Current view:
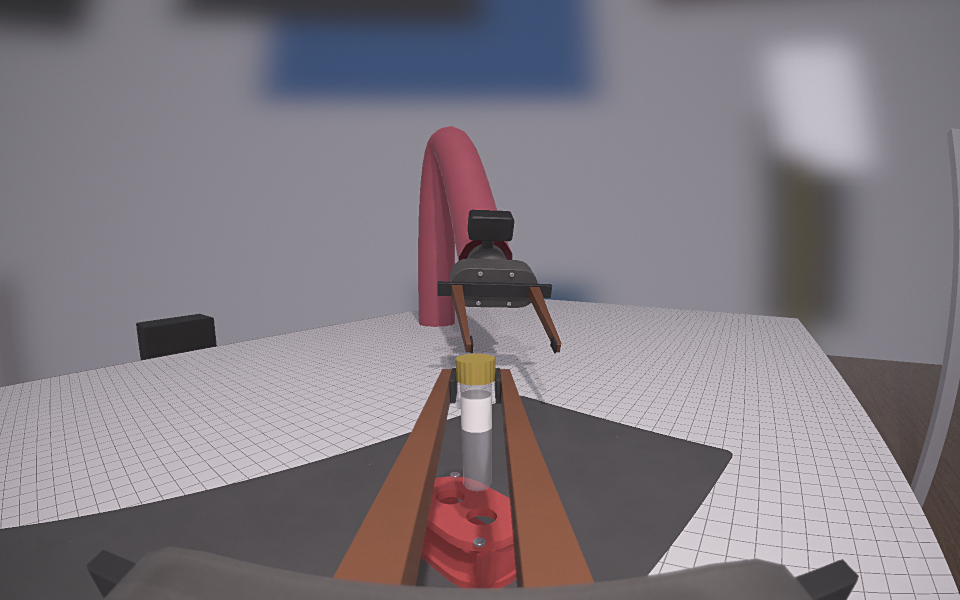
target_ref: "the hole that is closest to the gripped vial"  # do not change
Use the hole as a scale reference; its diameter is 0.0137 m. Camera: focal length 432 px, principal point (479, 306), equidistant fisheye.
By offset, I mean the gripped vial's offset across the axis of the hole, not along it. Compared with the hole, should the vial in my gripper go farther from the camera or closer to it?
It should go farther from the camera.
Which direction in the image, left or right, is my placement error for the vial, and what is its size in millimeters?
Left, 1.6 mm
